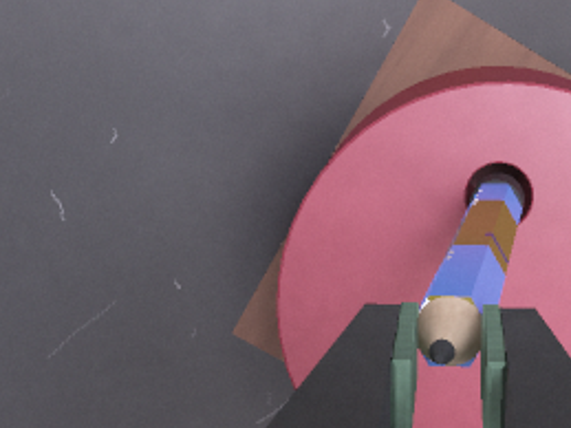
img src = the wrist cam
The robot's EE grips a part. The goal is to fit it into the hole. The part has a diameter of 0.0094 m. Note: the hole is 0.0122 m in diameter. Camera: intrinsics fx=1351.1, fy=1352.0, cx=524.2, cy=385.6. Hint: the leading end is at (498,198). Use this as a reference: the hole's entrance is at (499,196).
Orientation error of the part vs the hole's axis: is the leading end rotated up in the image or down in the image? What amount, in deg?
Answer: 0°
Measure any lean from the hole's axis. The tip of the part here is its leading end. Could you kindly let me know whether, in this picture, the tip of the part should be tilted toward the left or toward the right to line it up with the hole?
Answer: The tip should be tilted toward the left.
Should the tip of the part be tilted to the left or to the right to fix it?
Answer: The tip should be tilted to the left.
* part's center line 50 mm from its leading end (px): (479,249)
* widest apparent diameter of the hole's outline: 67 px
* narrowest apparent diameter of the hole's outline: 66 px
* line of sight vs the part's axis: 9°
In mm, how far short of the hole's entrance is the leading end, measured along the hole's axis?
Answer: Can't tell exactly from nearly end-on: about 0 to 12 mm. A look from the side would settle it.
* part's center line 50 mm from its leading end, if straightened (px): (508,251)
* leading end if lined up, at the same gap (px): (499,196)
